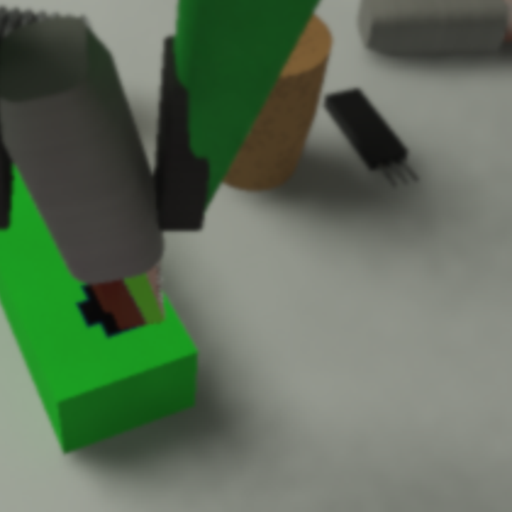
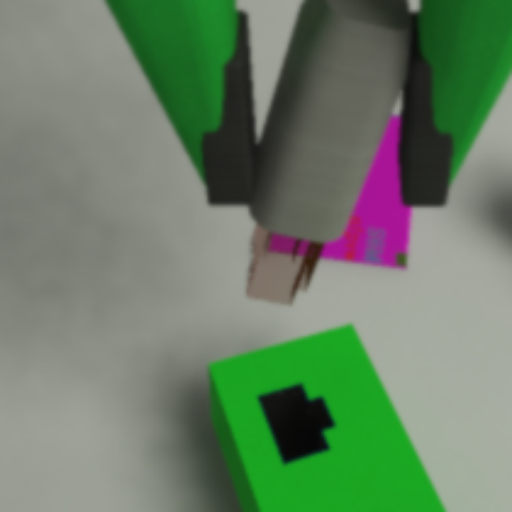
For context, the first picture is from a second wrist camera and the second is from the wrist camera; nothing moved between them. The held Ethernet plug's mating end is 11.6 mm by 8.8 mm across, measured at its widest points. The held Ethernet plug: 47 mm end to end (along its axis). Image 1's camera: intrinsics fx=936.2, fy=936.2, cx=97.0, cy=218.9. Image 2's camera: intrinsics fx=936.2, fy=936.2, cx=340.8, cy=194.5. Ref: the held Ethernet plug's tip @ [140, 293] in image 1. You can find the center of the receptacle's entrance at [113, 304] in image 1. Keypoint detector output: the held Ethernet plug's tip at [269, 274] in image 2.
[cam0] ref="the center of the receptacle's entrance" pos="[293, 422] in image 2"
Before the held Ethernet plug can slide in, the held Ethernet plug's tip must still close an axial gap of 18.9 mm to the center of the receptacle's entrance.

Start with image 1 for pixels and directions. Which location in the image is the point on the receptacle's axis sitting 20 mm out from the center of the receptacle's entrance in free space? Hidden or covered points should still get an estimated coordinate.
[110, 224]
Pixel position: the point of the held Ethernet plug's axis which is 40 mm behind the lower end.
[61, 102]
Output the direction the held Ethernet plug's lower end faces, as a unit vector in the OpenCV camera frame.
[0.27, 0.61, 0.75]
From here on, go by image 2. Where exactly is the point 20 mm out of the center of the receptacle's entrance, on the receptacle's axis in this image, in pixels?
[296, 342]
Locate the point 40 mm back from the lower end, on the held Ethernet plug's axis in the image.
[349, 47]
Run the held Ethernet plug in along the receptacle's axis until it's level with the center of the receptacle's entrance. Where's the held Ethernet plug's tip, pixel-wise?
[268, 350]
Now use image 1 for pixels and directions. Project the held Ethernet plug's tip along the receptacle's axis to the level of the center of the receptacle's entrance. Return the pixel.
[141, 367]
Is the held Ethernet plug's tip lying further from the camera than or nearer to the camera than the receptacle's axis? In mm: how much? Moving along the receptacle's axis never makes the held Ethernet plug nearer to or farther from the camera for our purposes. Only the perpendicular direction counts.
nearer, 13 mm
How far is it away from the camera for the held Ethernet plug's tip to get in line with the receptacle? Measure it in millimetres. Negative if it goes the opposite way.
13
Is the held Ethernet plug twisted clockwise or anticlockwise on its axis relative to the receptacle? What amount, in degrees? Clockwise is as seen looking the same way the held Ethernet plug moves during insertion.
clockwise, 21 deg
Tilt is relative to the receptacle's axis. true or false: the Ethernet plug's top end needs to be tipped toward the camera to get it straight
false
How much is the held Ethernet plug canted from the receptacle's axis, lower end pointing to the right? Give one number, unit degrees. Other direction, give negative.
13
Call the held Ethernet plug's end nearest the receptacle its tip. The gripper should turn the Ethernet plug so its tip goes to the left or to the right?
So the tip goes to the left.
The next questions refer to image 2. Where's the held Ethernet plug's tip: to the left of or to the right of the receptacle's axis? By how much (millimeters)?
left, 4 mm
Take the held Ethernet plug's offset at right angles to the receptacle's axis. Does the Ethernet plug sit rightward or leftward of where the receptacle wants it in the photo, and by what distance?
Leftward, 4 mm
